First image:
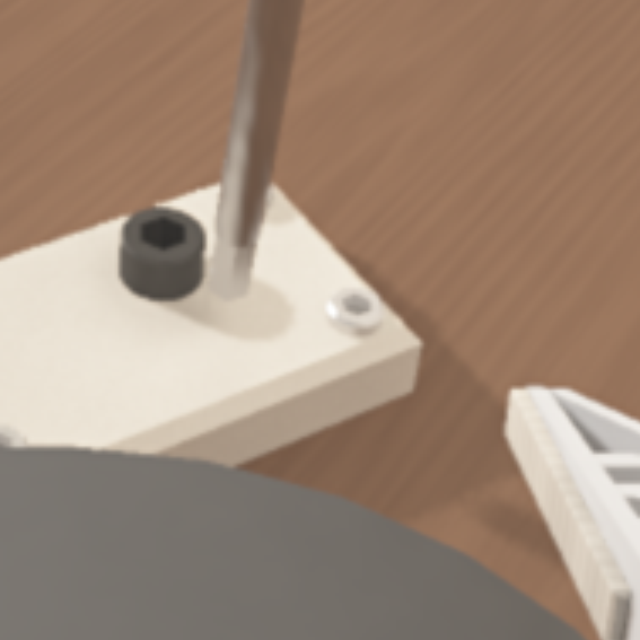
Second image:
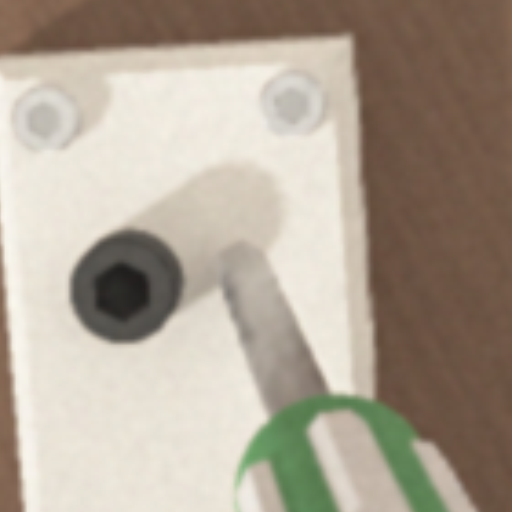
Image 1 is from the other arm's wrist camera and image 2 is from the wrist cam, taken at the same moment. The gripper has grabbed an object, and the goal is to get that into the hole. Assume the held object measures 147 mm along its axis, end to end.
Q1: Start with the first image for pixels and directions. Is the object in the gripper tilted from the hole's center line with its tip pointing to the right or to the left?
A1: Left

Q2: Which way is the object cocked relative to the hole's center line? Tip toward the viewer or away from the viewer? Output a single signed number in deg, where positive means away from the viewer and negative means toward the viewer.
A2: 10

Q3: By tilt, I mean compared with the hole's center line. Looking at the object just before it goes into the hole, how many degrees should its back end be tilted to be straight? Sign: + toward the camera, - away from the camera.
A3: -10°

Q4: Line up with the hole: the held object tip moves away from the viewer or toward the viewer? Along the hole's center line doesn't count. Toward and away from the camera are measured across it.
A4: Away

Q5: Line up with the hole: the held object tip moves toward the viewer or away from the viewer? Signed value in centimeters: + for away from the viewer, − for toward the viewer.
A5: 0.82

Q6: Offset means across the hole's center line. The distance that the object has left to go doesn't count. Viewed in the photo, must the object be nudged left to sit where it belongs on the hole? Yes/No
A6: Yes

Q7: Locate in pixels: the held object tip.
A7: (228, 285)

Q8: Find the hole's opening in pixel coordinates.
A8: (163, 233)

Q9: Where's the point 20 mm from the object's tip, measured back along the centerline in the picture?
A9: (248, 167)

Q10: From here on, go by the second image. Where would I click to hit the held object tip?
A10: (241, 265)

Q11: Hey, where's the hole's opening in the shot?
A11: (122, 292)

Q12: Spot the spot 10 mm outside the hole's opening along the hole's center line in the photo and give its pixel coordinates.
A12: (106, 310)

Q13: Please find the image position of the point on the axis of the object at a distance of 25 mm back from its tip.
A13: (265, 323)

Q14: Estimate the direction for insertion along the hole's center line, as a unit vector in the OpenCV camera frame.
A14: [-0.01, -0.14, 0.99]

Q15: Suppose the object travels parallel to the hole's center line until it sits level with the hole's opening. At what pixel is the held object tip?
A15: (241, 264)

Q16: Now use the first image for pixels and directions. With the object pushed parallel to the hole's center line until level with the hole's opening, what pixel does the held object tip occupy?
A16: (228, 288)

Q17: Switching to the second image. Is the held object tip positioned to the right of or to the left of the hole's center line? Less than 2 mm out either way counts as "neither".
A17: Right
